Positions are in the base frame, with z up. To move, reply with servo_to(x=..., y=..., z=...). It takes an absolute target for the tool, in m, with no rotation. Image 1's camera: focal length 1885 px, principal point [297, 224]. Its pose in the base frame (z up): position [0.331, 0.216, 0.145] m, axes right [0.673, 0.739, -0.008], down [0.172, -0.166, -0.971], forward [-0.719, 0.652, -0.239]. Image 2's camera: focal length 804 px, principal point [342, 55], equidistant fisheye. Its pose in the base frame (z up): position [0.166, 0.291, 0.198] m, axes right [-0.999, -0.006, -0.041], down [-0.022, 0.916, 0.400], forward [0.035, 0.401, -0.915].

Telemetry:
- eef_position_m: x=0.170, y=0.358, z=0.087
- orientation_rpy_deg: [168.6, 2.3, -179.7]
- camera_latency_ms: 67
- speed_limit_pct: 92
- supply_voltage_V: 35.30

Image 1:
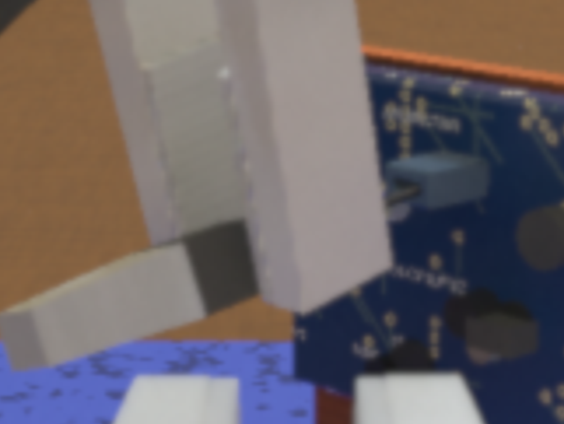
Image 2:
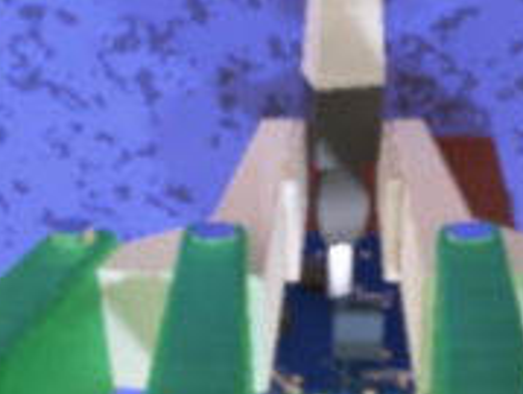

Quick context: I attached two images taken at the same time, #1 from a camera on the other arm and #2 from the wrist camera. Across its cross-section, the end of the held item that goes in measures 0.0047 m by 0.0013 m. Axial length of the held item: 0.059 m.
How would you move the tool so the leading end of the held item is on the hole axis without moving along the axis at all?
servo_to(x=0.167, y=0.358, z=0.087)
